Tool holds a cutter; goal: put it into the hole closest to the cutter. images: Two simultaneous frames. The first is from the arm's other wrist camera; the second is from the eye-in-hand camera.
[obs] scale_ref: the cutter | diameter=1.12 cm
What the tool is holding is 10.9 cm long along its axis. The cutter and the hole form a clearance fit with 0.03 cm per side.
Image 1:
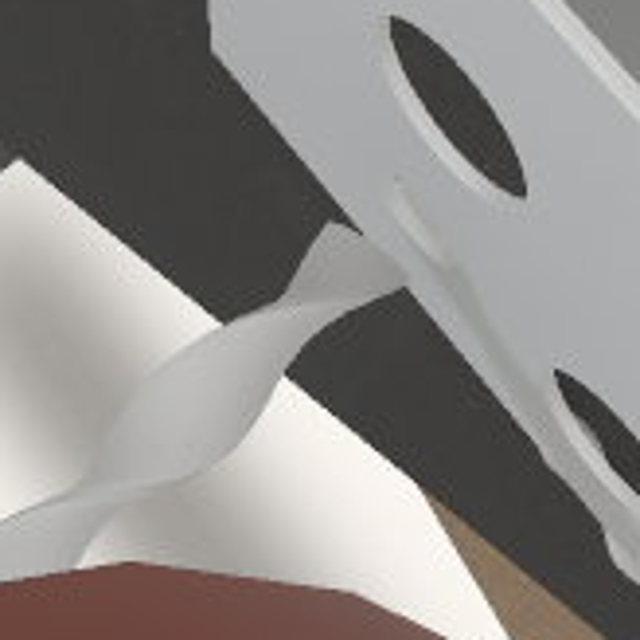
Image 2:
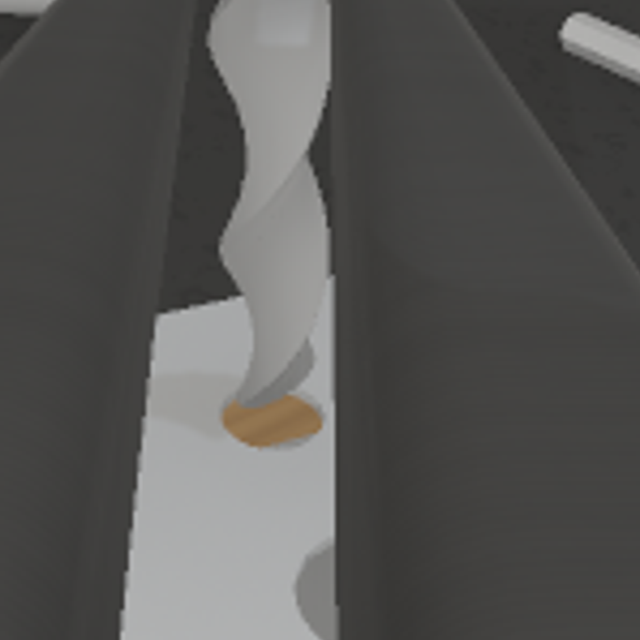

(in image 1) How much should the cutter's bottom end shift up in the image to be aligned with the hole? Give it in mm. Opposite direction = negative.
-0.2
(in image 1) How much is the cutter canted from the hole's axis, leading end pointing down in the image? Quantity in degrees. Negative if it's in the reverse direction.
-6
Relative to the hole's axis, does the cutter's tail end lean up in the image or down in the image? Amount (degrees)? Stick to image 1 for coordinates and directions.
Down, 6°
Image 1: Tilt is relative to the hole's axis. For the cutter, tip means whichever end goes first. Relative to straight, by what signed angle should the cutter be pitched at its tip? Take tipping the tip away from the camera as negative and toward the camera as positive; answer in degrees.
+11°
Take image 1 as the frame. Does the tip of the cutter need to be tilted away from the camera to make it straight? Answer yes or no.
no
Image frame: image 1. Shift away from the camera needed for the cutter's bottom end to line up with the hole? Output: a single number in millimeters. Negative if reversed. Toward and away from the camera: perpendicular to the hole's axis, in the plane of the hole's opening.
0.1
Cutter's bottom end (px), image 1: [367, 253]
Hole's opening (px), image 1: [416, 219]
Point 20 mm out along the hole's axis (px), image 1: [248, 340]
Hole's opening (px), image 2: [272, 415]
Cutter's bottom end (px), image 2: [276, 377]
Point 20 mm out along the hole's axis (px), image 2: [282, 274]
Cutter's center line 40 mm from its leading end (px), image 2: [271, 117]
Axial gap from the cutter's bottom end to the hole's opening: 5.7 mm
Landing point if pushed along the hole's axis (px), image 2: [273, 415]
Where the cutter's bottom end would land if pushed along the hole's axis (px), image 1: [416, 218]
